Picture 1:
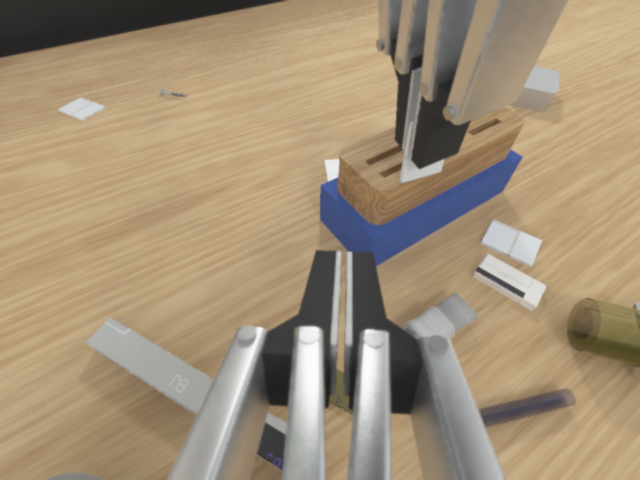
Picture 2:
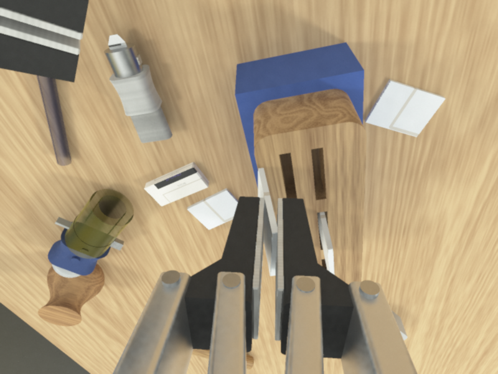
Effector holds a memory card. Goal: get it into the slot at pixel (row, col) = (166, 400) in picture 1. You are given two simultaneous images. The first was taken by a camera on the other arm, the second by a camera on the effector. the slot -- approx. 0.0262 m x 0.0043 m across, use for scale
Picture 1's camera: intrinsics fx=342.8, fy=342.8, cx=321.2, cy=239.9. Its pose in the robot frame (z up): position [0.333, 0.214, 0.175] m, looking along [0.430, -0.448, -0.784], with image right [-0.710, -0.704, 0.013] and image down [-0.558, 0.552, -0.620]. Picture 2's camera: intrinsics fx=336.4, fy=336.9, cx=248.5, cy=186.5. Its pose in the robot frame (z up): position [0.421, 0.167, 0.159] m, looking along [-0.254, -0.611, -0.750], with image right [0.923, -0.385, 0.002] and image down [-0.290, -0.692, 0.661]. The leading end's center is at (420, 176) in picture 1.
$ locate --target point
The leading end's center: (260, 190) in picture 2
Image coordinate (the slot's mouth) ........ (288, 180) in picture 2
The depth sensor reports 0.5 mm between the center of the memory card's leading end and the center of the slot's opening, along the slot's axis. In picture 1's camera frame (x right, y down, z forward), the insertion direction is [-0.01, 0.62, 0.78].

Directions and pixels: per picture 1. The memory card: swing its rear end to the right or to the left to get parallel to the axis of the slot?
Right
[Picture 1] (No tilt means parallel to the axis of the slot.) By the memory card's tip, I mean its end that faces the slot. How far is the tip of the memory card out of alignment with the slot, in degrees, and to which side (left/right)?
3.4 degrees, right
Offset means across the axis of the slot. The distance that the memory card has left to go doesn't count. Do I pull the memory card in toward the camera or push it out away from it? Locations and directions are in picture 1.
Push it out away from the camera, 4.9 mm.
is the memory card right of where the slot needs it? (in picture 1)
yes
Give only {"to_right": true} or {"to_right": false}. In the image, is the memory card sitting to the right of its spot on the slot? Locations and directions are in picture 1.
{"to_right": true}
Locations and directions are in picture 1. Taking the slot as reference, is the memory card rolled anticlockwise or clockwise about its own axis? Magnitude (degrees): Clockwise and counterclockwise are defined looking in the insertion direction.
Clockwise, 10.3 degrees
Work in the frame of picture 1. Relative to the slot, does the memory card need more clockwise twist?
No.
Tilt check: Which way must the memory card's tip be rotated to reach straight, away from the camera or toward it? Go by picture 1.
The tip must be rotated 5.8° away from the camera.
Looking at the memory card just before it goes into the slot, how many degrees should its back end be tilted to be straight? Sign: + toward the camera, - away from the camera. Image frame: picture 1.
+5.8°
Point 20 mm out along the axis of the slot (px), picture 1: (408, 134)
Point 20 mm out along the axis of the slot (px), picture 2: (294, 217)
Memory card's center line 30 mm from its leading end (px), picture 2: (273, 251)
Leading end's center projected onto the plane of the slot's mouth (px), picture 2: (260, 189)
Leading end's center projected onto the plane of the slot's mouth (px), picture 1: (420, 177)
